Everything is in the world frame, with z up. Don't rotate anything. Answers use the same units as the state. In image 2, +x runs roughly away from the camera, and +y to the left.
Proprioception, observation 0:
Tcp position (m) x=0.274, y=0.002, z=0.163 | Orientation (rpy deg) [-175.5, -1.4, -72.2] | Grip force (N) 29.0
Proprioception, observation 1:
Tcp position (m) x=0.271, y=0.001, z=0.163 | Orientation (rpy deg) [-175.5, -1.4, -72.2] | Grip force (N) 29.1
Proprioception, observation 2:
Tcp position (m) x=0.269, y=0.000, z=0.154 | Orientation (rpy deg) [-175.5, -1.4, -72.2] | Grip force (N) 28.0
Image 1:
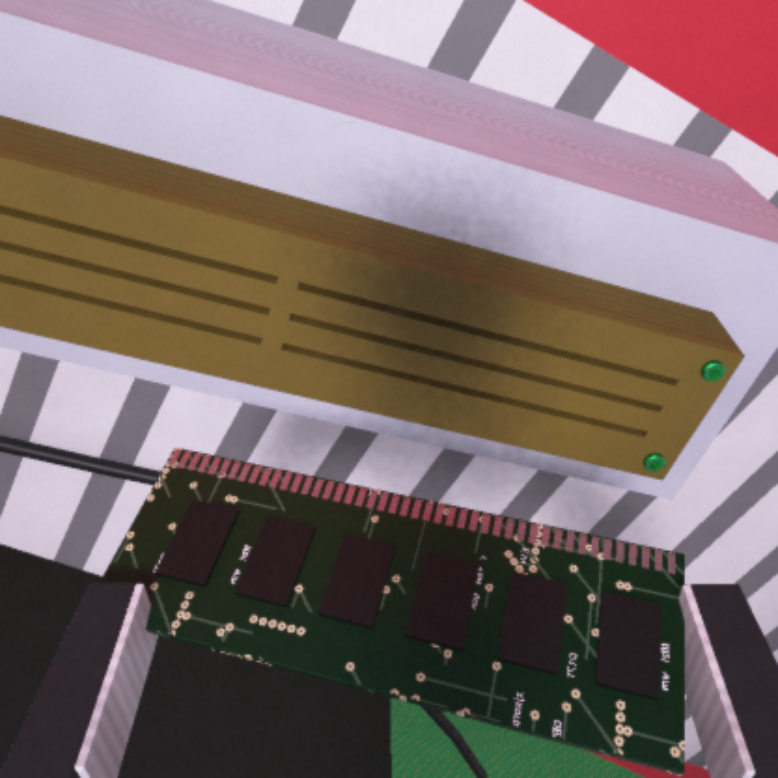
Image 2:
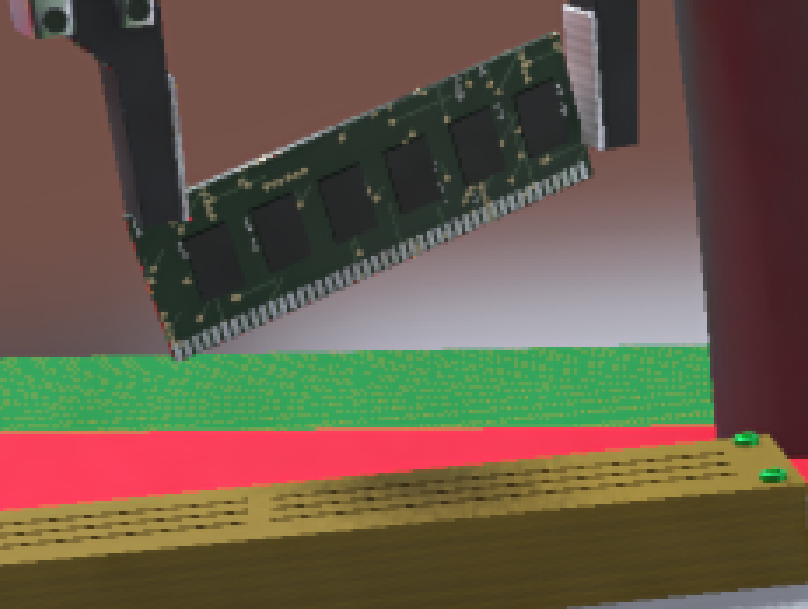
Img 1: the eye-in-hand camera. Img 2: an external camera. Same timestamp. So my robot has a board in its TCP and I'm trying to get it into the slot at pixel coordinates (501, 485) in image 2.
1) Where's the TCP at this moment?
x=0.269, y=0.000, z=0.154

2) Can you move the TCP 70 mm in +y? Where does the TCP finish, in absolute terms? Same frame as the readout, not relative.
x=0.269, y=0.070, z=0.154

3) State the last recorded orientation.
[-175.5, -1.4, -72.2]
